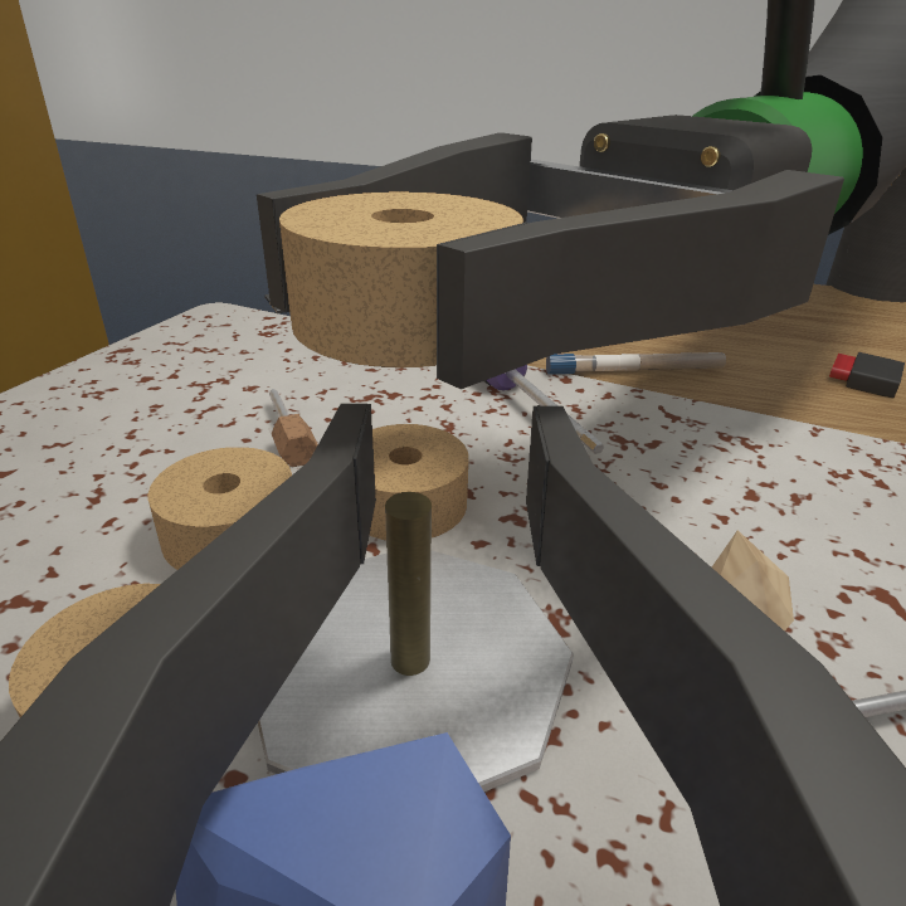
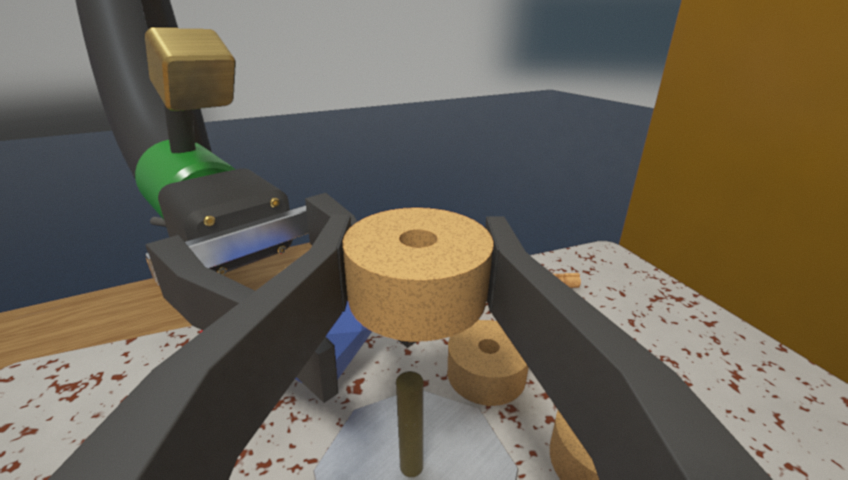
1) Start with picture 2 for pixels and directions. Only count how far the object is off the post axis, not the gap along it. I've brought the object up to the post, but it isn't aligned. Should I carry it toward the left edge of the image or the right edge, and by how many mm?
The left edge, 3.5 mm
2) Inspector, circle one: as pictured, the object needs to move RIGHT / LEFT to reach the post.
Left
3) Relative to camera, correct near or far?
Far
